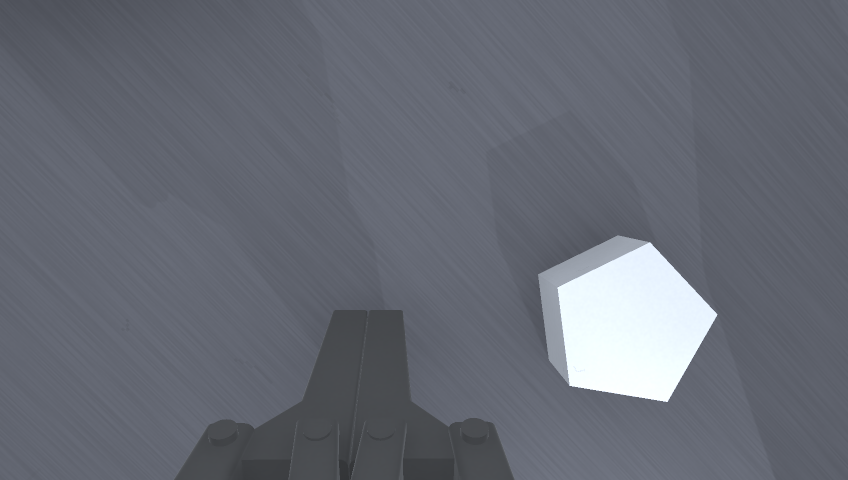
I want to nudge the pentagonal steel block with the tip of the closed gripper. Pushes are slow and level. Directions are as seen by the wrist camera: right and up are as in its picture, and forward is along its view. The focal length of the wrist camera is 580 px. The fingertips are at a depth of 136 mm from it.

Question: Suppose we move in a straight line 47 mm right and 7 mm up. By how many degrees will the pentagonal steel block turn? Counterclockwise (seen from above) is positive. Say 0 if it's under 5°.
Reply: 0
